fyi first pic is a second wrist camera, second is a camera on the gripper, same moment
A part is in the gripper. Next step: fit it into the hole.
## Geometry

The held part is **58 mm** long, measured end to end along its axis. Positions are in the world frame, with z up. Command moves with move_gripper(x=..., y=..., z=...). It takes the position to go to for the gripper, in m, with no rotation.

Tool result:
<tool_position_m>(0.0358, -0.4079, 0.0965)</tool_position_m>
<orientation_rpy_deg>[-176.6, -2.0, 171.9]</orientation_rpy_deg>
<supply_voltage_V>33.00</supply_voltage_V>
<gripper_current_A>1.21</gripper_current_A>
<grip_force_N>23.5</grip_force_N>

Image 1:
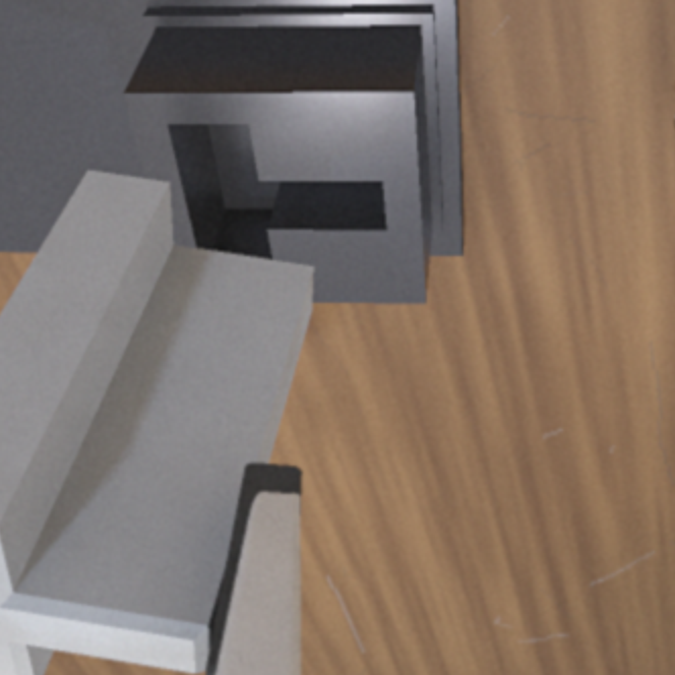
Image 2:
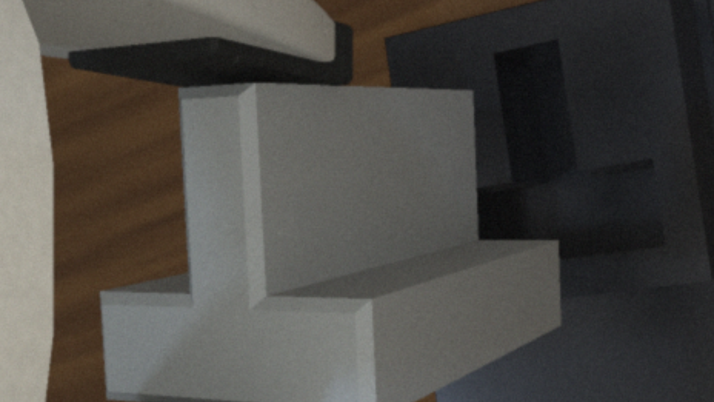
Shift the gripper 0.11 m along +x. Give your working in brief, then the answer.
Now at (0.0358, -0.4079, 0.0965)
Move by (0.1100, 0.0000, 0.0000)
x: 0.0358 + 0.1100 = 0.1458
y: -0.4079 + 0.0000 = -0.4079
z: 0.0965 + 0.0000 = 0.0965
=> move_gripper(x=0.1458, y=-0.4079, z=0.0965)
